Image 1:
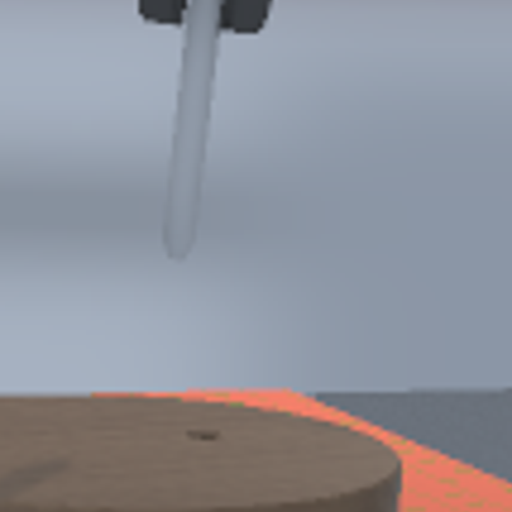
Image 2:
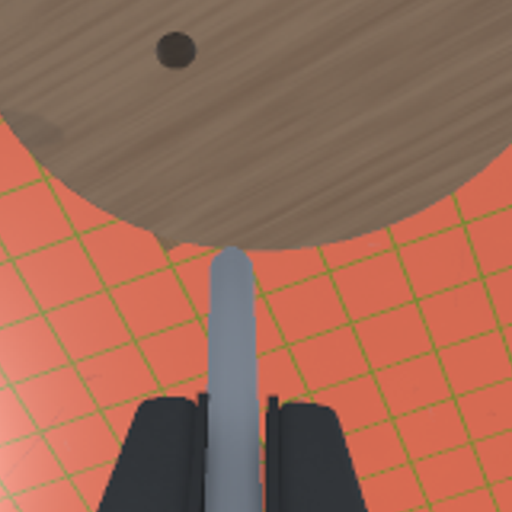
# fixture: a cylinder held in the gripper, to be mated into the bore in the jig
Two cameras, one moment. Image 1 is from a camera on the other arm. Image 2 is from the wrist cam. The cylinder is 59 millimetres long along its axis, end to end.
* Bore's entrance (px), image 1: (204, 435)
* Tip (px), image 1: (176, 258)
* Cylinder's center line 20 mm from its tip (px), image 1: (191, 123)
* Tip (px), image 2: (231, 255)
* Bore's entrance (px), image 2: (176, 50)
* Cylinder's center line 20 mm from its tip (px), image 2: (232, 355)
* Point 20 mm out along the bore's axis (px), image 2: (182, 124)
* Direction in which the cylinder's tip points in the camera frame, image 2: [0.01, -0.44, 0.90]
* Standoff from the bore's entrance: 23.6 mm
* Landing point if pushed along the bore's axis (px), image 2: (218, 155)
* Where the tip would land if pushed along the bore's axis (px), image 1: (169, 414)
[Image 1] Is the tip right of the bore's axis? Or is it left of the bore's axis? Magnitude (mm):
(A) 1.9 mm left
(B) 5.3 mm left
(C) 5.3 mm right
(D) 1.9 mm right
B
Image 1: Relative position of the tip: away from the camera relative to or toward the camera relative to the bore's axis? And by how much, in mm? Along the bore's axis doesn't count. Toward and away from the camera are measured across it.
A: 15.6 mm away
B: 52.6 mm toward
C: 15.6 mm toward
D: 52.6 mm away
A
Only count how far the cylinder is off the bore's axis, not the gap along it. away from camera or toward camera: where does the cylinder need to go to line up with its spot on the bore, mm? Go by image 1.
toward camera, 15.6 mm
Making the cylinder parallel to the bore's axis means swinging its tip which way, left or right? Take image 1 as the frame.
Right
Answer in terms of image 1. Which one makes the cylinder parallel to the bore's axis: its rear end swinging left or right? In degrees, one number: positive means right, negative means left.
-4
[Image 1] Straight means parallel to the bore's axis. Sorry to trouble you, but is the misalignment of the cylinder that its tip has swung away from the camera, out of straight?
Yes
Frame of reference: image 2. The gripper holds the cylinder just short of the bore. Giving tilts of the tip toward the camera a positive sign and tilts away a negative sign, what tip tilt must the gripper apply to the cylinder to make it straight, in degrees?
+4°
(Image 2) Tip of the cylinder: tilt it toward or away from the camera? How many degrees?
Toward, 4°
